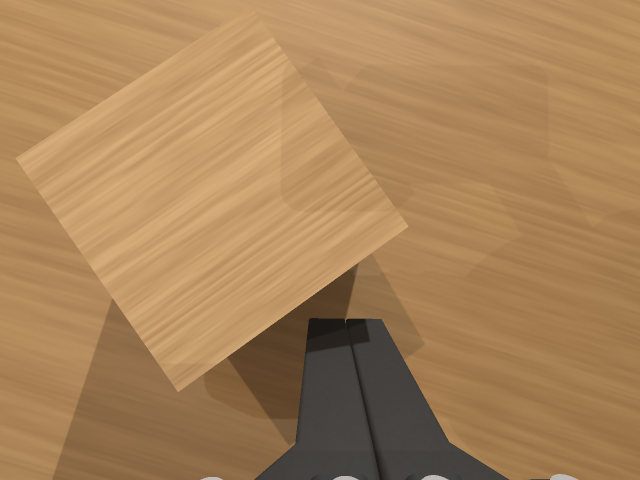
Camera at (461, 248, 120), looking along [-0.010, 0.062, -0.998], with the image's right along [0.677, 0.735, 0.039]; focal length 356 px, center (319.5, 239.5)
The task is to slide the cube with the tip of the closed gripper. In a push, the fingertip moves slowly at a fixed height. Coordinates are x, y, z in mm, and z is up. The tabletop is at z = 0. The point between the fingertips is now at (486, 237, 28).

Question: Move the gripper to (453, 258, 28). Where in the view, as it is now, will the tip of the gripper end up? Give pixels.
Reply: (314, 209)

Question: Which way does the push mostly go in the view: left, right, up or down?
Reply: up

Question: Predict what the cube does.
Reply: It slides, and turns counterclockwise by about 35° (seen from above).
